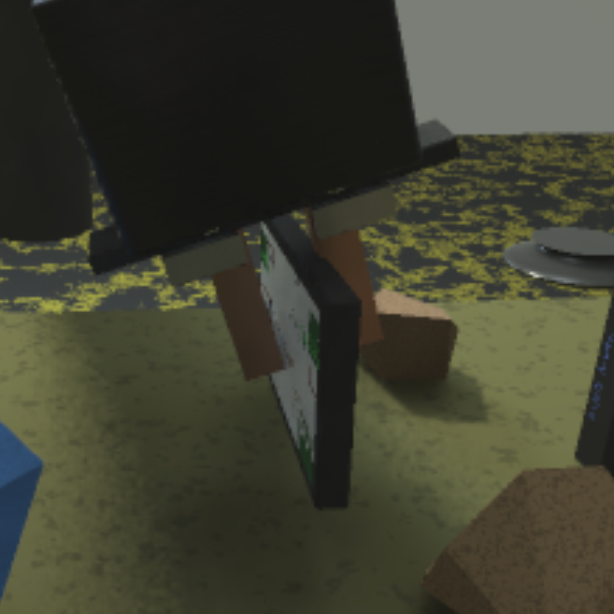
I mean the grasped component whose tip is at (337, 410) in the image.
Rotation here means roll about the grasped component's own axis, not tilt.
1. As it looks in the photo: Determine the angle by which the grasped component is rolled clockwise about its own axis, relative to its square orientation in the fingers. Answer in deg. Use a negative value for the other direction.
18

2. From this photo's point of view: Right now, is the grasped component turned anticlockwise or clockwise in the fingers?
Clockwise

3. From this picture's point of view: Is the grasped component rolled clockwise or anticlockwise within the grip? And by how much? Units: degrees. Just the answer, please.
18 degrees clockwise
